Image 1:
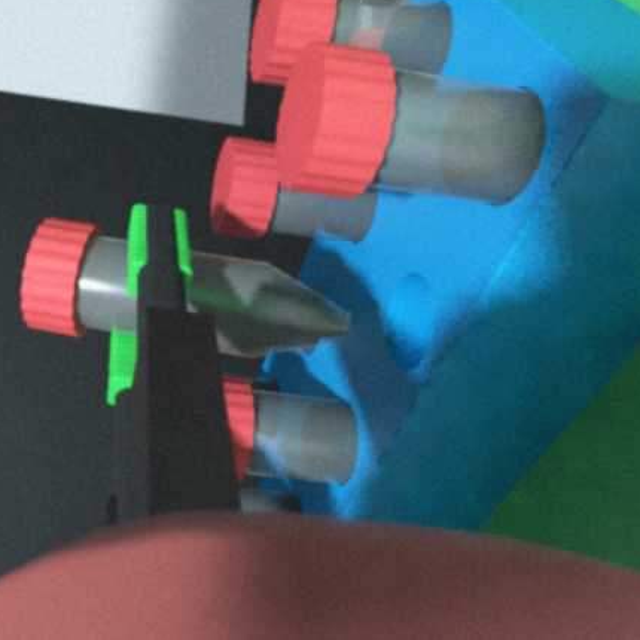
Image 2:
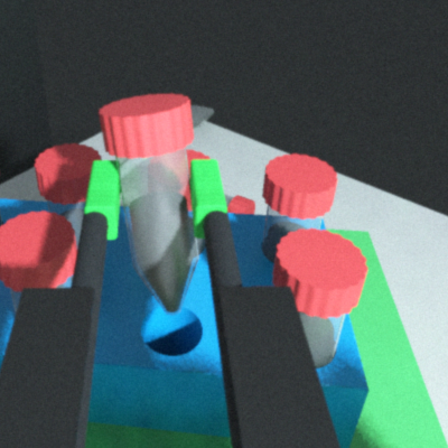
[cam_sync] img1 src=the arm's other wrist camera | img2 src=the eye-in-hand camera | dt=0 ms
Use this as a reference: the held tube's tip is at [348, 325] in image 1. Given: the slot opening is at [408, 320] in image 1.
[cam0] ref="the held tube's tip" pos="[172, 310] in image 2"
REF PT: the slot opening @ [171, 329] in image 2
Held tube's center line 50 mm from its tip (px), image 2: [155, 184]
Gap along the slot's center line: 16.8 mm

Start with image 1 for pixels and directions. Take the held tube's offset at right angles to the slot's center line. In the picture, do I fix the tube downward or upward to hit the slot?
Fix it upward in the picture.

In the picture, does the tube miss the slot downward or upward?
It misses downward in the picture.
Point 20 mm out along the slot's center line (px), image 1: [330, 310]

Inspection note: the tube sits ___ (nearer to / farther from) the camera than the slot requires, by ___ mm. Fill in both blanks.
Nearer to, 4.1 mm

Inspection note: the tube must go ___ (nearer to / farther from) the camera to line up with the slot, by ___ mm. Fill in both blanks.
Farther from, 4.1 mm
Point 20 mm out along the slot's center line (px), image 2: [172, 293]
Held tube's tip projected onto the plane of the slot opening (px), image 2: [172, 340]
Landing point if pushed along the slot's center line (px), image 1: [415, 333]

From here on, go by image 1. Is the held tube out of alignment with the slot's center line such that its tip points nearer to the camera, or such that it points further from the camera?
Nearer

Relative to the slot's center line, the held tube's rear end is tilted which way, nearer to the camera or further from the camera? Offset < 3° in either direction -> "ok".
Further
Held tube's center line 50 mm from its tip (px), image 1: [146, 290]

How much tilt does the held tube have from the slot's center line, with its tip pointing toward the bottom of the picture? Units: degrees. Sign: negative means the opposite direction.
+3

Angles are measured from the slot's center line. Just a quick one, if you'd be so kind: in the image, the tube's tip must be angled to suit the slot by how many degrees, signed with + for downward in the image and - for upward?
-3°

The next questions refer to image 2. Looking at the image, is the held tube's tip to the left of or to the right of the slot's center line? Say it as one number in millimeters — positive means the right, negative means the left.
+0.3

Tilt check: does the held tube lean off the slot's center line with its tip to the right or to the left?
Right

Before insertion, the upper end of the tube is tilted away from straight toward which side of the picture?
Left
